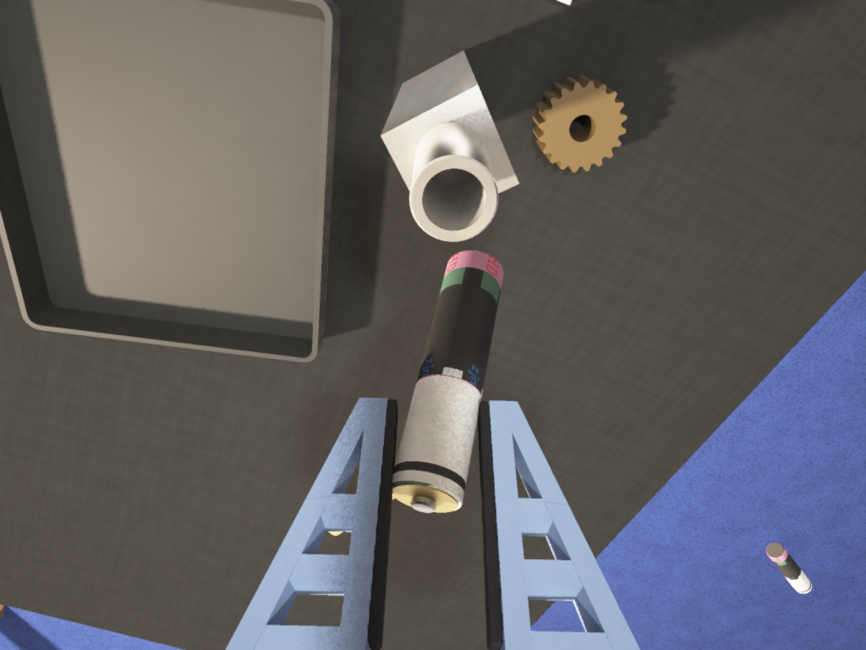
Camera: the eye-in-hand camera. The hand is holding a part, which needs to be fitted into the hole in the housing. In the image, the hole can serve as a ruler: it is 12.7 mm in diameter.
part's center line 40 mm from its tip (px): (430, 472)
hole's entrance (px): (453, 200)
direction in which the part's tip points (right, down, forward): [0.21, -0.79, 0.58]
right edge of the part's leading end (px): (502, 271)
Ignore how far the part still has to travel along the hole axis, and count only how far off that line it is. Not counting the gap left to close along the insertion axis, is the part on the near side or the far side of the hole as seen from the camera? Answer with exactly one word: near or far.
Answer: far
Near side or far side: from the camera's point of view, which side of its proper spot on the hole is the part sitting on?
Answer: Far side
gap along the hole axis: 14 mm
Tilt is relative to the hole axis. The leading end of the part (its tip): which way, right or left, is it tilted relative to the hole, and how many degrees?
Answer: Right, 14°
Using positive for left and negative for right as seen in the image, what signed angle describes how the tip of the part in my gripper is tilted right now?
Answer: -14°
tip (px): (475, 269)
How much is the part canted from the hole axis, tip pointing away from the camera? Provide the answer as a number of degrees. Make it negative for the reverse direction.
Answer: -21
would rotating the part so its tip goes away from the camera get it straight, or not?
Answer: yes
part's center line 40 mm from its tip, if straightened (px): (492, 406)
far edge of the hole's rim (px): (457, 230)
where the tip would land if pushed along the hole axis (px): (471, 241)
